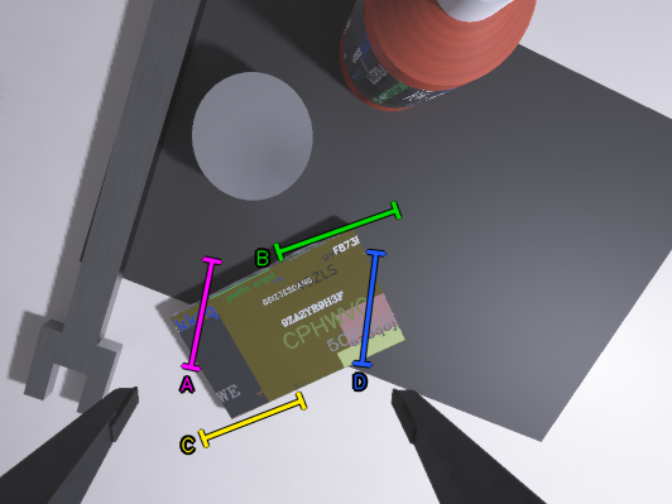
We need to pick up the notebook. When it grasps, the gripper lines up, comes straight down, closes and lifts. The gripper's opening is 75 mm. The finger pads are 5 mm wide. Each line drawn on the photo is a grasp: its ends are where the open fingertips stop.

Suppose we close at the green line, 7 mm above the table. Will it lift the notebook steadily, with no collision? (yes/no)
no
